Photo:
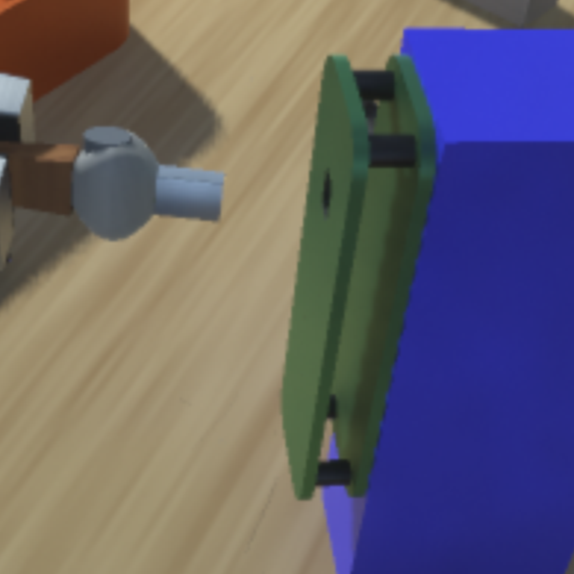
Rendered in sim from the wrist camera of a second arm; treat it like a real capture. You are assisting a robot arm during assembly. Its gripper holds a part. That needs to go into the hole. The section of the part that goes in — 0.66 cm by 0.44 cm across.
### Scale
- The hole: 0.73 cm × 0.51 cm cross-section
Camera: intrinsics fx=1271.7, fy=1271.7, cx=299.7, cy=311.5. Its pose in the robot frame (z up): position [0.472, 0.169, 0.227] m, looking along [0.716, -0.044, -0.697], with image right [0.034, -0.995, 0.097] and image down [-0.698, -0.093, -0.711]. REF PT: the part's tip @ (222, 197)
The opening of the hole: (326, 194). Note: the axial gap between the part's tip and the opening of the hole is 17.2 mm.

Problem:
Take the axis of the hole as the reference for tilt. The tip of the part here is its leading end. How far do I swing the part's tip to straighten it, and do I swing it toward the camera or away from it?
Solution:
8°, away from the camera

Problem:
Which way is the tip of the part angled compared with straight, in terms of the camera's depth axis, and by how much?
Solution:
Toward the camera, 8°

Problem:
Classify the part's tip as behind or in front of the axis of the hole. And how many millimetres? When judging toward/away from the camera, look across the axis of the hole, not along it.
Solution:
Hard to tell from this view: probably between 10.0 mm in front and 1.0 mm behind. I'd look again from closer, or from another side.

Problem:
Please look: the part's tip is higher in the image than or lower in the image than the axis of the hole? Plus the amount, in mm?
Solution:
0.2 mm lower

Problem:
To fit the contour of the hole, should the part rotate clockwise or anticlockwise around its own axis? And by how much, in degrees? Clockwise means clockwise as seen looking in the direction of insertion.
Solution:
Can't tell exactly from this view: somewhere between 24° clockwise and 9° anticlockwise. A closer look or another angle would help.

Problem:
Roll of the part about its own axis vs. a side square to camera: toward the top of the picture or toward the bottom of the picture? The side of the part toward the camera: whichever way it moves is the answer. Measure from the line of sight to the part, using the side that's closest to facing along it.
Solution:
Down

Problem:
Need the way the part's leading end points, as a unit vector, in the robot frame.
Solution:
[-0.01, -1.00, -0.01]

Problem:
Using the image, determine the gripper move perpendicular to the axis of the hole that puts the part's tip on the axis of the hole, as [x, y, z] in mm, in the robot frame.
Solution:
[2.9, 0.5, -2.2]

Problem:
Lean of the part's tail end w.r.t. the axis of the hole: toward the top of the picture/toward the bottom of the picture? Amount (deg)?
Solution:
7° up

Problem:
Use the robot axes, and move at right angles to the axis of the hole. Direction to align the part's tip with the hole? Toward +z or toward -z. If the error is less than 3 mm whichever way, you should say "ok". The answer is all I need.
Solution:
ok

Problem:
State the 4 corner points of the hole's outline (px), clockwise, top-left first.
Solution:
(326, 166), (331, 186), (326, 222), (321, 201)

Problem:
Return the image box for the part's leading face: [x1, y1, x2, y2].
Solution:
[219, 172, 225, 222]

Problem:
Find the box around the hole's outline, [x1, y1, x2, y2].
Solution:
[321, 166, 331, 222]

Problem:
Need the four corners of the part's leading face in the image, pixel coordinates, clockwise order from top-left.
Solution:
(225, 172), (221, 210), (219, 222), (223, 183)

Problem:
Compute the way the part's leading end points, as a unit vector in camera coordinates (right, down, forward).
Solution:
[0.99, 0.11, 0.04]

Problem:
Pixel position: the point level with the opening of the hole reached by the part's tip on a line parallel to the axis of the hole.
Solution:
(331, 195)
